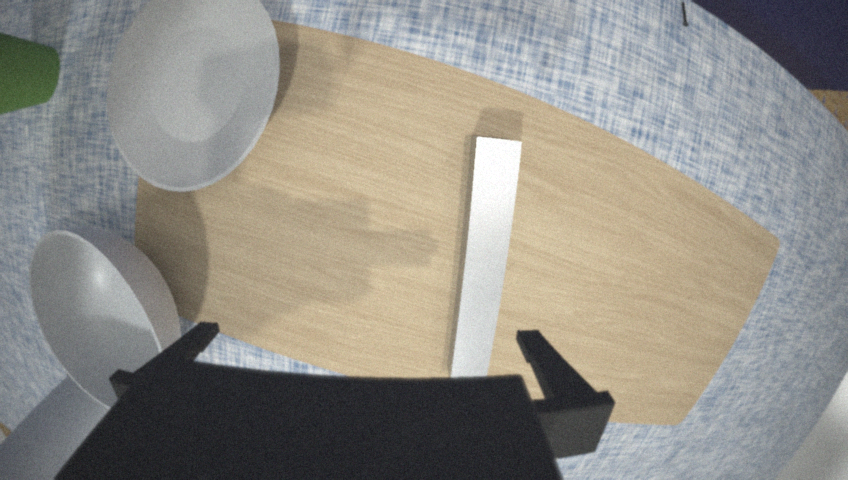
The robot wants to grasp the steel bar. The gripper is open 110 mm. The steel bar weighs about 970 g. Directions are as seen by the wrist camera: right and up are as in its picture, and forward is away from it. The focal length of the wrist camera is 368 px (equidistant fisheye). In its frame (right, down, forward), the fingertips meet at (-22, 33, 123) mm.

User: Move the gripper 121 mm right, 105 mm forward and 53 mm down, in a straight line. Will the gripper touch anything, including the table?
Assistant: No.

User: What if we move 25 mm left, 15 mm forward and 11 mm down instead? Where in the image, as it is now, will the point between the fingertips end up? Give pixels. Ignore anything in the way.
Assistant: (305, 350)

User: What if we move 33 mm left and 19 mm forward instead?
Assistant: (291, 320)

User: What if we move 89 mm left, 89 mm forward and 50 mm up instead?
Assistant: (245, 212)

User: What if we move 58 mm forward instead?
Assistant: (379, 306)

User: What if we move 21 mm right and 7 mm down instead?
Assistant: (419, 356)

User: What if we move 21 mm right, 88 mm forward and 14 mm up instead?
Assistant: (422, 274)

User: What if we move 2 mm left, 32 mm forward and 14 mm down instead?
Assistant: (369, 348)
